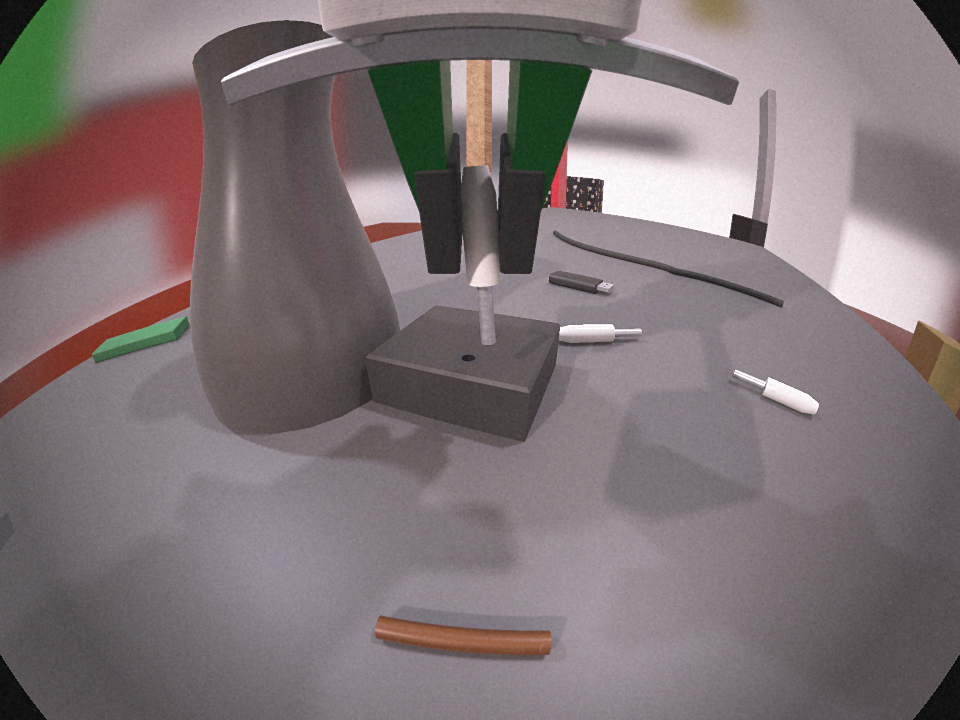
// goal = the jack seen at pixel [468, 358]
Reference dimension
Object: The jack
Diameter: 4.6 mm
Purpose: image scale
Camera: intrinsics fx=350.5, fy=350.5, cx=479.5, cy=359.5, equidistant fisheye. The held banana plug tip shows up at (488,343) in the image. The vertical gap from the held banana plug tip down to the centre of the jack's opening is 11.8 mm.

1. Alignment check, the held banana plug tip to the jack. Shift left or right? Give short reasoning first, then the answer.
Tip at (488,343), jack at (468,358)
Gap along the axis ≈ 11.8 mm
Pushed straight in, it lands at (488,379)
Its miss has a component of 19.8 px right
Scale that way ≈ 3.22 px/mm
Offset = 19.8 / 3.22 = 6.1 mm
Final answer: left

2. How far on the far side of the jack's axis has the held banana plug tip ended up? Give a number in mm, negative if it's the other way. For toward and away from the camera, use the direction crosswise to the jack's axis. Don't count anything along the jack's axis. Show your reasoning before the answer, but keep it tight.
Tip at (488,343), jack at (468,358)
Gap along the axis ≈ 11.8 mm
Pushed straight in, it lands at (488,379)
Its miss has a component of 21.5 px to the near side
Scale that way ≈ 1.64 px/mm
Offset = 21.5 / 1.64 = 13.1 mm
Final answer: -13.1

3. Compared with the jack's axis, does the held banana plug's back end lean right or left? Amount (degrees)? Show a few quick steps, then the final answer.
Tip at (488,343)
30 mm back along its center line: (480,235)
If it were straight, that would be at (489,235)
The difference has a component of 8.9 px left
At about 4.06 px/mm, that's 8.9 / 4.06 = 2.2 mm
Its back end leans asin(2.2 / 30) = 4° that way, so its tip points right
Final answer: 4 degrees left
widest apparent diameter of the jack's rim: 14 px
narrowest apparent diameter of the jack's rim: 7 px
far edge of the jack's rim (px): (468,354)
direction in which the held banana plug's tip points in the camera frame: [0.07, 0.87, 0.49]
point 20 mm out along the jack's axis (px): (467,300)
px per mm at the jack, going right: 3.1
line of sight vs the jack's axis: 61 degrees
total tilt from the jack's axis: 4 degrees
